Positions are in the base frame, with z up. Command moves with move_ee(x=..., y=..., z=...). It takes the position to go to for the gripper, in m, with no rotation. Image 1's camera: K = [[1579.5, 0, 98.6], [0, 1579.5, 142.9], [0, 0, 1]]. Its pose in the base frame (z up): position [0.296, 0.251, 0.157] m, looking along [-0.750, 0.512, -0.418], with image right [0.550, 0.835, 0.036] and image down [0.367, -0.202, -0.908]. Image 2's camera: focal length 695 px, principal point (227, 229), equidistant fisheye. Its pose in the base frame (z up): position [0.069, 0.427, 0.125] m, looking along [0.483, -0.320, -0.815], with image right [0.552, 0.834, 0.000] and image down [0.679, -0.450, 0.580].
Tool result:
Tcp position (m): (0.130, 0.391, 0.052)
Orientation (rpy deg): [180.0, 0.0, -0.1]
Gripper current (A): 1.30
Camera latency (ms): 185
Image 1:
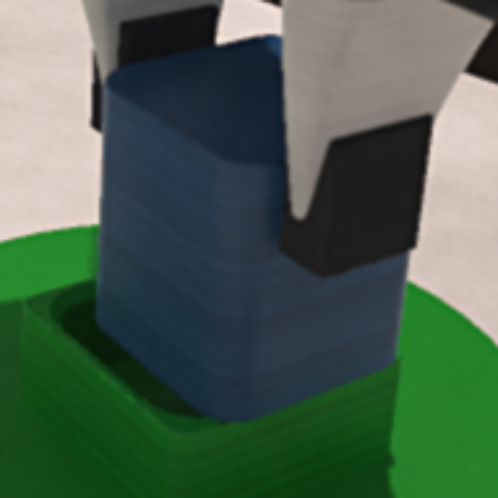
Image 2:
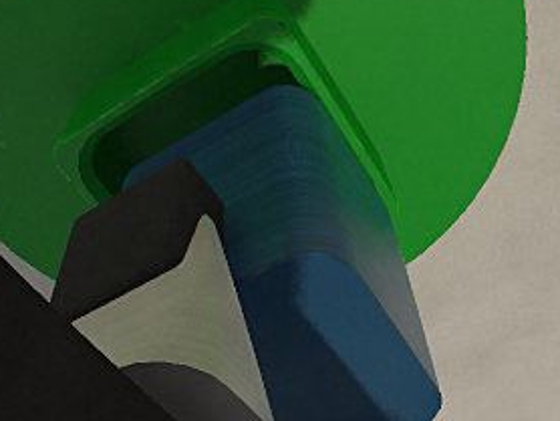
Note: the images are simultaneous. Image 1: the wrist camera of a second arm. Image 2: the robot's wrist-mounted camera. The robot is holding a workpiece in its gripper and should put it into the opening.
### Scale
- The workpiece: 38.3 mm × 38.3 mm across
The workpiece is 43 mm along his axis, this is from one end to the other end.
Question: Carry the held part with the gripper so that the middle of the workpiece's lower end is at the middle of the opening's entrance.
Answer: move_ee(x=0.124, y=0.389, z=0.051)

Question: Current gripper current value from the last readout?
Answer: 1.30 A
